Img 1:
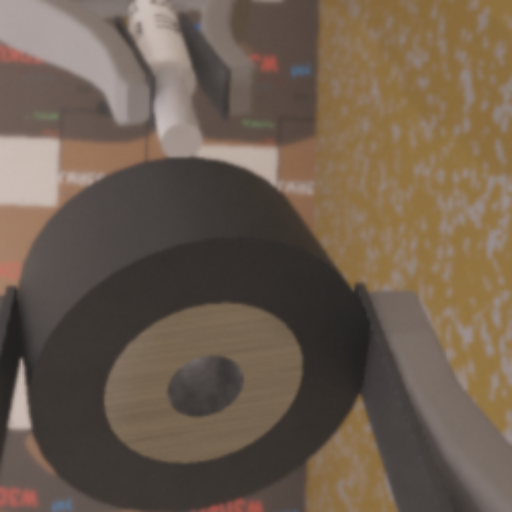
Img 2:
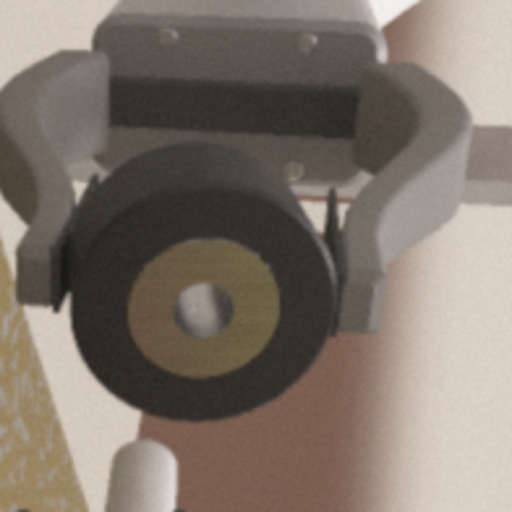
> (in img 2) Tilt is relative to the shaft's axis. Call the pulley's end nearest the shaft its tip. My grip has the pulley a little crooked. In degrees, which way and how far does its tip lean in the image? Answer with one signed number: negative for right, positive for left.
-7°
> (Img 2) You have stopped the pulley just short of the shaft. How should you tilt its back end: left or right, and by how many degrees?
Right, 7°
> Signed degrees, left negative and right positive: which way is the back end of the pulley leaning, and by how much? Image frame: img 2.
-7°
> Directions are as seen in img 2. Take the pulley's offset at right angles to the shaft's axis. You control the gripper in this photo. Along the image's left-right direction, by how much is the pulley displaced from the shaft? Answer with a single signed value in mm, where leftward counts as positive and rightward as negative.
-6.6 mm
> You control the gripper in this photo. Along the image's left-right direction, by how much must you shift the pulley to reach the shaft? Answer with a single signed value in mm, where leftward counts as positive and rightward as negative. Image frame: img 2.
+6.6 mm
